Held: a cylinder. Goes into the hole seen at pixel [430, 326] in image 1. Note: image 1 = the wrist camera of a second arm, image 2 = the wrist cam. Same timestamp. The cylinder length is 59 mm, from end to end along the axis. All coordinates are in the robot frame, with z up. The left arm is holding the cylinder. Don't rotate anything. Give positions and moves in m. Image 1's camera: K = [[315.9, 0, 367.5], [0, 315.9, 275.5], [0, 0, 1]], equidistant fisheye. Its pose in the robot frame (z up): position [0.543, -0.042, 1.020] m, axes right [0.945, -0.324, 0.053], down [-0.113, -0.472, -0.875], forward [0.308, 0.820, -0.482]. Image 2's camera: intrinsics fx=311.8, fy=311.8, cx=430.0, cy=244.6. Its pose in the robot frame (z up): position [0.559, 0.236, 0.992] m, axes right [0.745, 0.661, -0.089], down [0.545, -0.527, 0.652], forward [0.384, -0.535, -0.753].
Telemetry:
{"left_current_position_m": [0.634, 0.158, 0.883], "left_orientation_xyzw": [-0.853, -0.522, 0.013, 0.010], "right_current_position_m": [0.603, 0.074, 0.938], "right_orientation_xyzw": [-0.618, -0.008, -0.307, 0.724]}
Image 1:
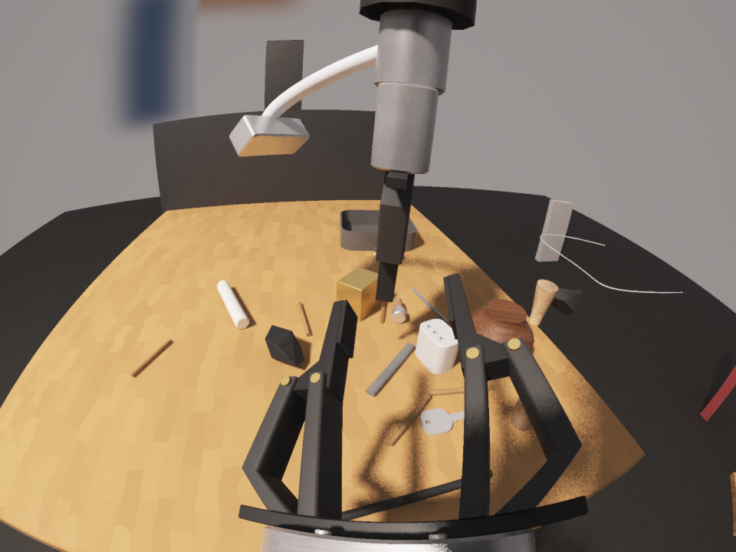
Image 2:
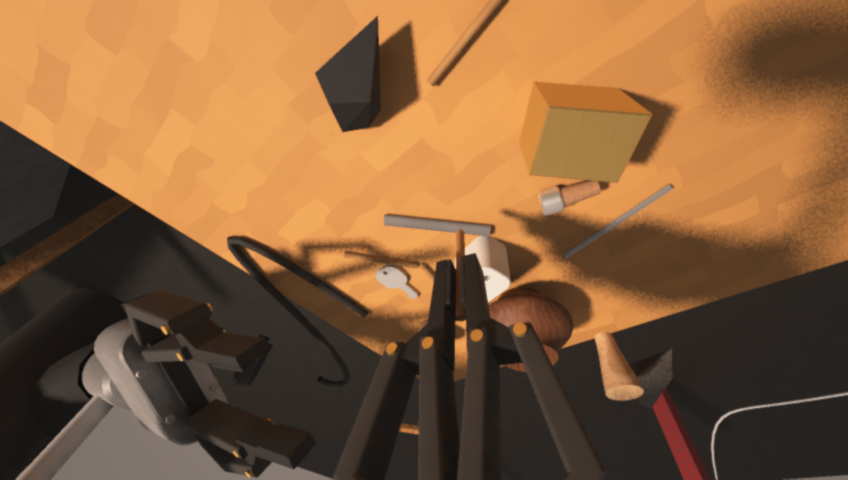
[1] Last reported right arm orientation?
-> [-0.618, -0.008, -0.307, 0.724]
